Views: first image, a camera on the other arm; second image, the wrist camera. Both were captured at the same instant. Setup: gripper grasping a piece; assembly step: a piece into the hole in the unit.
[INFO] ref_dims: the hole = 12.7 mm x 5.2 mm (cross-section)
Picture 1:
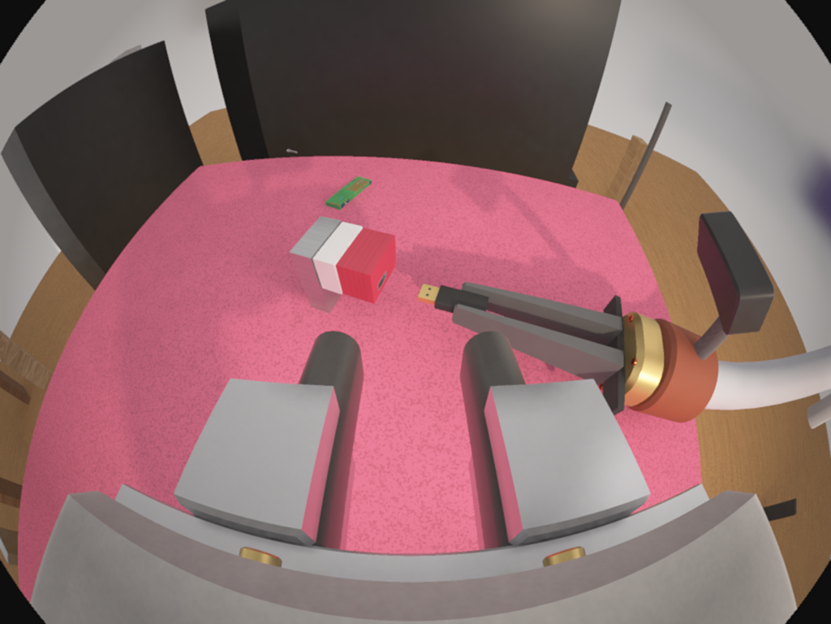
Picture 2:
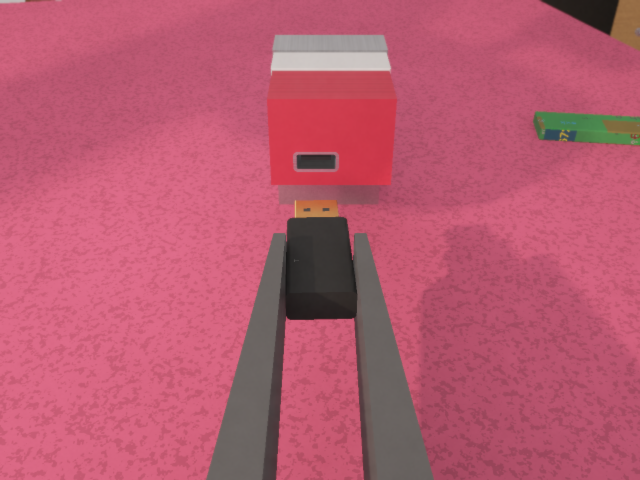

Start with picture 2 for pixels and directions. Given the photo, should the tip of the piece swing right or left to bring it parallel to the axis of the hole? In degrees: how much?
2 degrees right

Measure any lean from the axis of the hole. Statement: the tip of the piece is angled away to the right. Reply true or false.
false

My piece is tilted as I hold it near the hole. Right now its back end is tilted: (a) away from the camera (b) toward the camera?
b
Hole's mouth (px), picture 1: (382, 280)
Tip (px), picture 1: (420, 291)
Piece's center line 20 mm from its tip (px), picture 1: (449, 299)
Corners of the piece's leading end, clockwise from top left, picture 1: (423, 283), (422, 287), (417, 300), (417, 296)
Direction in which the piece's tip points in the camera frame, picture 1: [-0.95, -0.25, 0.18]
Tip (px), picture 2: (315, 206)
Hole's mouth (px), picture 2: (316, 161)
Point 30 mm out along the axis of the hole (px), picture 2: (315, 211)
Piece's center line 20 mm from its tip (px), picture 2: (318, 244)
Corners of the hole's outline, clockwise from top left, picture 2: (296, 154), (335, 154), (335, 169), (296, 169)
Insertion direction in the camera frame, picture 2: [0.00, -0.56, 0.83]
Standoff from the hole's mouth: 27.9 mm
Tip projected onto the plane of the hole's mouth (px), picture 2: (316, 161)
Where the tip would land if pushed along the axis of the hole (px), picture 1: (382, 280)

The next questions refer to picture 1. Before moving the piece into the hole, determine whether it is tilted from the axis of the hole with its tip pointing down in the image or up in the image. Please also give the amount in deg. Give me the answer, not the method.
3 degrees down
